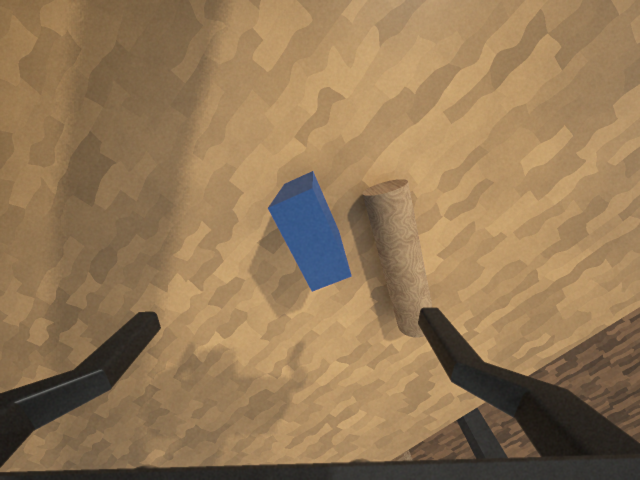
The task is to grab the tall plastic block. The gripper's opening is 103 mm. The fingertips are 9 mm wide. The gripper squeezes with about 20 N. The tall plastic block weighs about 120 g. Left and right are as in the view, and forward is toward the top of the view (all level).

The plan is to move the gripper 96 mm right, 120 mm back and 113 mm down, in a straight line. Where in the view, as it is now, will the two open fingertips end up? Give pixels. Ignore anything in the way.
[349, 340] and [451, 338]

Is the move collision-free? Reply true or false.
true
